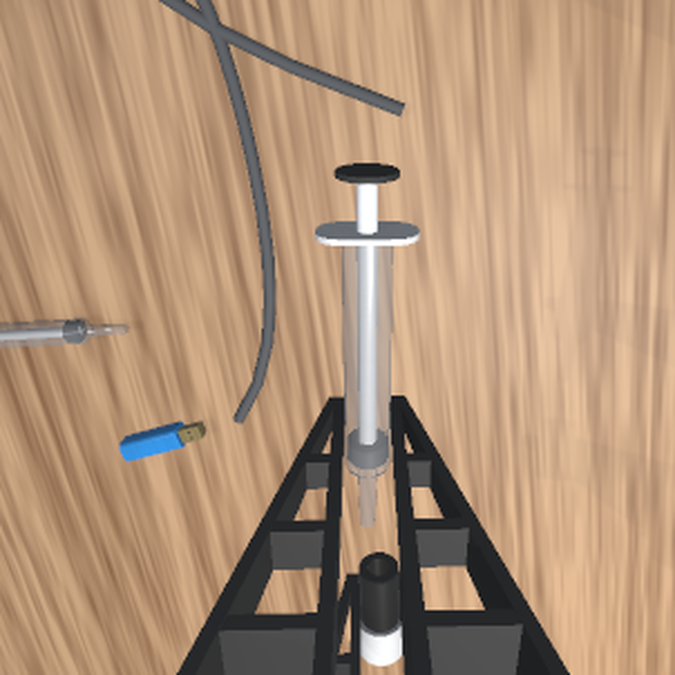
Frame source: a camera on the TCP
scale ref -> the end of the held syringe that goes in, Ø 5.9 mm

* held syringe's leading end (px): (367, 521)
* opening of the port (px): (378, 566)
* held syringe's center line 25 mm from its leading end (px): (367, 455)
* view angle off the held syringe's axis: 44°
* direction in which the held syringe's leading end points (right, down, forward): [0.00, 0.93, 0.38]
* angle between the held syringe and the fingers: 90°
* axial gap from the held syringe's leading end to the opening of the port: 21.9 mm
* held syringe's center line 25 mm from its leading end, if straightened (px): (364, 452)
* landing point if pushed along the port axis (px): (370, 577)

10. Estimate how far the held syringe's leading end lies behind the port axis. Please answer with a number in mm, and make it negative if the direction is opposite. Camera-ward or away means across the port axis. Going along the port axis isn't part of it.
-3.9

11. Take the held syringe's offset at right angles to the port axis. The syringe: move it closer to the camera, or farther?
Farther

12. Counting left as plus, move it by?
-2.9 mm

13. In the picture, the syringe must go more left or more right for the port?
More right

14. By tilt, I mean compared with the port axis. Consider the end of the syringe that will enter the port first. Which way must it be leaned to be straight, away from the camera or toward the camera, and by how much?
Toward the camera, 4°

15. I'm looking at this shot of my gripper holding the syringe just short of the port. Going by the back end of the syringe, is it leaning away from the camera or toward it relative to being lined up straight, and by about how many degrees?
Toward the camera, 4°

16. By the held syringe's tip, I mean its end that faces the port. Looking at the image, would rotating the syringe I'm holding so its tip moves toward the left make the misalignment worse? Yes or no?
Yes

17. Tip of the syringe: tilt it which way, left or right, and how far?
2° to the right
